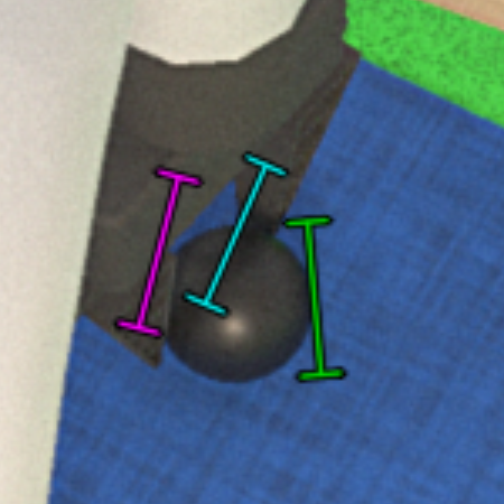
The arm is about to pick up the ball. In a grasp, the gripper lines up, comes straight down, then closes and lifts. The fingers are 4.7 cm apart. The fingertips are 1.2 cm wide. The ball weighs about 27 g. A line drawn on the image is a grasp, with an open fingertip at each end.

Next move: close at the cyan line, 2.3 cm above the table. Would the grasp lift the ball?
No.
